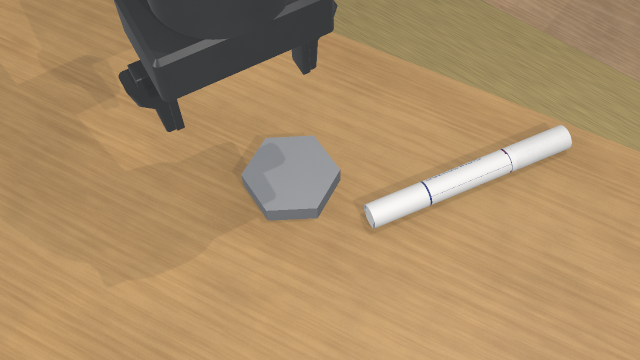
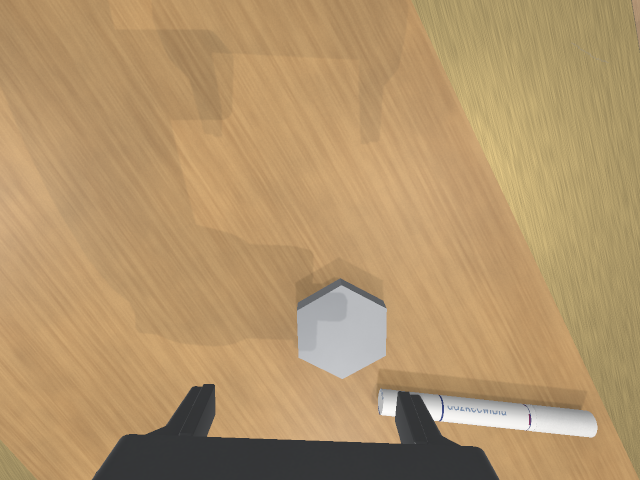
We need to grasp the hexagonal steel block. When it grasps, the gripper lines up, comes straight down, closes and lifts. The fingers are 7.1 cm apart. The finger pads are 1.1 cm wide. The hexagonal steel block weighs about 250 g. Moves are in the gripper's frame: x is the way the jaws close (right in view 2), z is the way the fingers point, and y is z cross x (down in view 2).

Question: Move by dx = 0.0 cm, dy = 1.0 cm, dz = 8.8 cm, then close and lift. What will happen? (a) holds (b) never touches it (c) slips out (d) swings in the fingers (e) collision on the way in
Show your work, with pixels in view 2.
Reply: Open fingertips: [252, 323] and [366, 327]
Their height above the table: 0.6 cm
Way in: a finger hits the hexagonal steel block at [374, 322].
Answer: e

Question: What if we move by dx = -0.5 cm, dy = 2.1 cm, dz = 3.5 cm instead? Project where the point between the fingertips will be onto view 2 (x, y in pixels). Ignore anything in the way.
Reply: [295, 394]

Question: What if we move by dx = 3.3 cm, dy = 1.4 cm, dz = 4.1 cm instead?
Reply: [372, 377]

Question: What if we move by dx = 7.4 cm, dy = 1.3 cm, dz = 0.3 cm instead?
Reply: [486, 432]

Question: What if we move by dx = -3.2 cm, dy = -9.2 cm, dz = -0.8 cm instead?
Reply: [213, 162]

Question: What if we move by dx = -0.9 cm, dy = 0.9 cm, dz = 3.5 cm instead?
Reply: [290, 371]
